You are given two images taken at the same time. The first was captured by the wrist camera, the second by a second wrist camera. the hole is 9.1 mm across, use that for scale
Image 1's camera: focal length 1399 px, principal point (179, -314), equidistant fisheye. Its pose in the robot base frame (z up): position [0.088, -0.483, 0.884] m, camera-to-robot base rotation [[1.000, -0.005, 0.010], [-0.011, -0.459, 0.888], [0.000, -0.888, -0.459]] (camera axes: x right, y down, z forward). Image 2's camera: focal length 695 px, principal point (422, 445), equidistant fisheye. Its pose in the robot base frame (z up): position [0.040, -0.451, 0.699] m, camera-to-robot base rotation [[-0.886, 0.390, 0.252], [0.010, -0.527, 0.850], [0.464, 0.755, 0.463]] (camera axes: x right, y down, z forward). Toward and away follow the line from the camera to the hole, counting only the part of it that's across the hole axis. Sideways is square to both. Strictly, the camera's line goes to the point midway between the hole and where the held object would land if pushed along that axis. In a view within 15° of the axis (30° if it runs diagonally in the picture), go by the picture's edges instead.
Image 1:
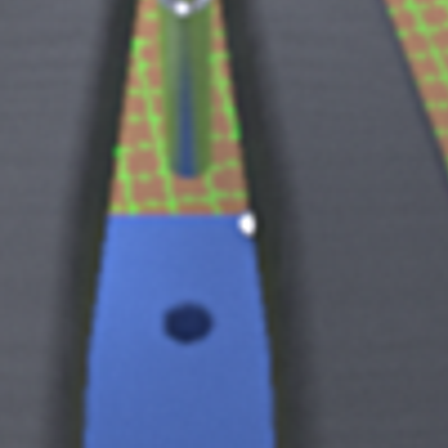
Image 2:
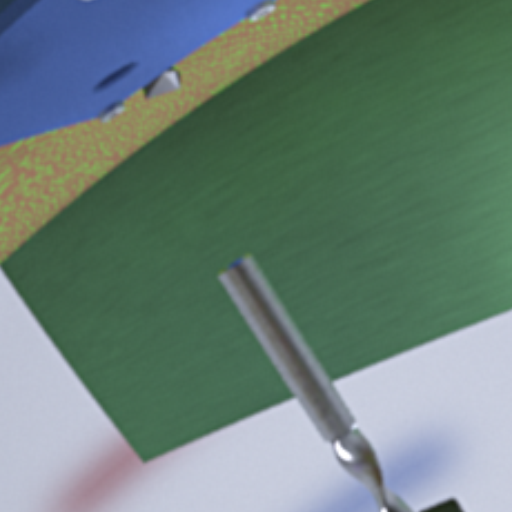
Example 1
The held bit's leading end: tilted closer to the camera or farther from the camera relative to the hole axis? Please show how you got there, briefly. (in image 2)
If it were straight, the held bit would be seen about 96° from end-on
It's seen about 91° from end-on
Its tail end leans 96 - 91 = 5° closer to the camera, so its leading end points farther from the camera
Answer: Farther

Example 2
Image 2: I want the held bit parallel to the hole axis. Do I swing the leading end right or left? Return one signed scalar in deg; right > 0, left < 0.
-1

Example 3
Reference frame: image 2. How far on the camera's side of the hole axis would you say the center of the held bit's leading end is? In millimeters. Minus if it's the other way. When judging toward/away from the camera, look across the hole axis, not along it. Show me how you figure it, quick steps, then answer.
Image 2: leading end at (233, 262), hole at (115, 77)
Image 1: leading end at (189, 163), hole at (187, 322)
Let g be the gap along the axis, d the offset away from image 2's camera, and s the offset to the right in image 2
s ≈ 0.2 mm
In image 2 it looks 42.6 mm out along the axis: 0.98 g + 0.2 d = 42.6
In image 1 it looks 26.4 mm out along the axis: 0.6 g + 0.75 d + 0.28 s = 26.4
Solving: g = 43.4 mm, d = 0.4 mm
Answer: -0.4

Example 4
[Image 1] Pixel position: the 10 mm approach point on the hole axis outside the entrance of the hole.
(188, 290)

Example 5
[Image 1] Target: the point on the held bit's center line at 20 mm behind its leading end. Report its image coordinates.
(186, 84)

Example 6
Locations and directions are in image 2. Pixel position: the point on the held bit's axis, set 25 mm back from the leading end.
(299, 368)

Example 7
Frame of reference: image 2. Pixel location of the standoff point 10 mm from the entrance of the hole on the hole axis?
(141, 119)

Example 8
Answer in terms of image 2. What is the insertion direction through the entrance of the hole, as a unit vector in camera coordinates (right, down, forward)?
[-0.46, -0.76, -0.46]

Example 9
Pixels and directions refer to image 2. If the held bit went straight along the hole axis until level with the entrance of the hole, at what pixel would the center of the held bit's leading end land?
(116, 77)

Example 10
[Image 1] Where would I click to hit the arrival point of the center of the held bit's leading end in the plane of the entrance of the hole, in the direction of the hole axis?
(187, 319)

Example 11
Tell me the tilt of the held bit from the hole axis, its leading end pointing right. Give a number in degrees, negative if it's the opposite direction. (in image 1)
+1

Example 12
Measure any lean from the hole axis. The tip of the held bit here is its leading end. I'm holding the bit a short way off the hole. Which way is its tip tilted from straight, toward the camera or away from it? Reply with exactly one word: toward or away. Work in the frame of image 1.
away

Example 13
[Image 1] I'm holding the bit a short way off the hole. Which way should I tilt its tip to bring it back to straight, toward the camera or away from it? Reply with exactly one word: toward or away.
toward
